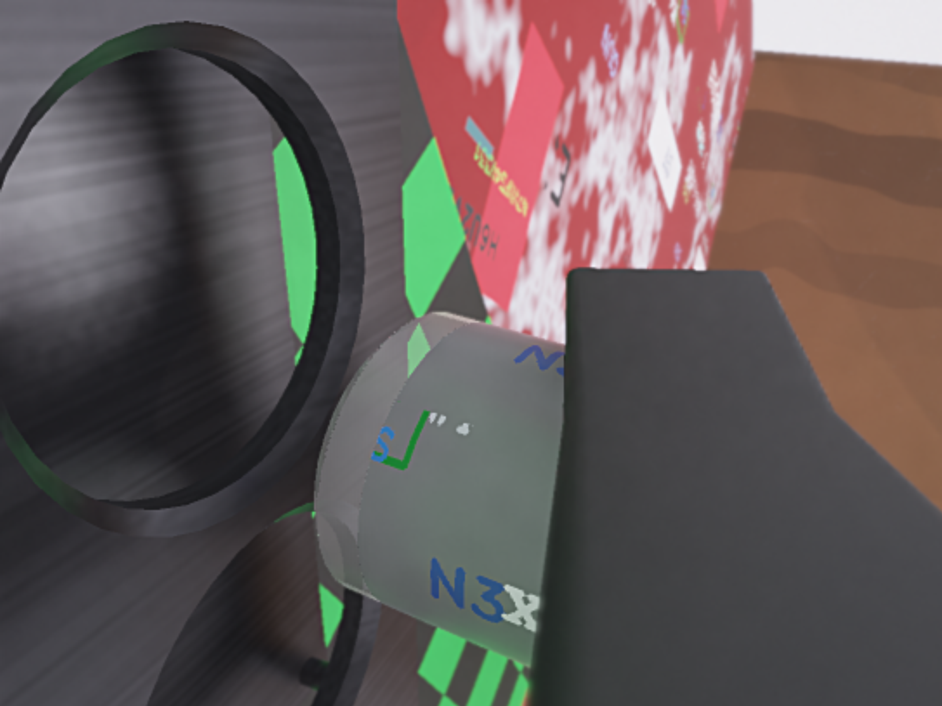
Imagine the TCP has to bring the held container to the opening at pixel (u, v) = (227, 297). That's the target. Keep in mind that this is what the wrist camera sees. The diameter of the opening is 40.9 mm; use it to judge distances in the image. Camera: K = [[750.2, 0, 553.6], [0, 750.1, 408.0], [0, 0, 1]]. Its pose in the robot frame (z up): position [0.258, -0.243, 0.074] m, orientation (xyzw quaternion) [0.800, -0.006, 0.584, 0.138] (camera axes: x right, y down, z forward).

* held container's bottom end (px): (398, 447)
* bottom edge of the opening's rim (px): (171, 515)
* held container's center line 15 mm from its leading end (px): (516, 488)
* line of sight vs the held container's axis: 61 deg
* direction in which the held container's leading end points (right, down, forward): [-0.90, -0.27, 0.33]
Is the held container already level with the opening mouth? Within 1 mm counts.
no
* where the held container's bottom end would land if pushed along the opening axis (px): (323, 427)
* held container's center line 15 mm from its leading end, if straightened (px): (521, 478)
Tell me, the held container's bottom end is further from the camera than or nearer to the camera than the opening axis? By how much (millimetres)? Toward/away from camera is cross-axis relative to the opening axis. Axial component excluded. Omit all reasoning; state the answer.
further, 20.3 mm
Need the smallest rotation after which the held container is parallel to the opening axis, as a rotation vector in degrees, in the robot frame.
[-3, 4, 0]
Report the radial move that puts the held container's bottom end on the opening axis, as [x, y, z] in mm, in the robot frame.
[-16.7, 15.9, 0.0]
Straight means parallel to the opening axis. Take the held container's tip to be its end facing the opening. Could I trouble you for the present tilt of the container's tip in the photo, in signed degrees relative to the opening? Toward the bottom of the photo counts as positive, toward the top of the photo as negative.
-4°
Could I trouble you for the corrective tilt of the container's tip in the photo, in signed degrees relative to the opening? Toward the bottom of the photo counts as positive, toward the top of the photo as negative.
+4°
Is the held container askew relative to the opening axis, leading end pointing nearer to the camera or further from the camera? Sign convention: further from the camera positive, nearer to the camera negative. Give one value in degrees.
3
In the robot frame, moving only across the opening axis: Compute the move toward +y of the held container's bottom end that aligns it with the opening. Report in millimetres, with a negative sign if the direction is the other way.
15.9
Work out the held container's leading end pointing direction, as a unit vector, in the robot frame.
[0.07, 0.05, -1.00]
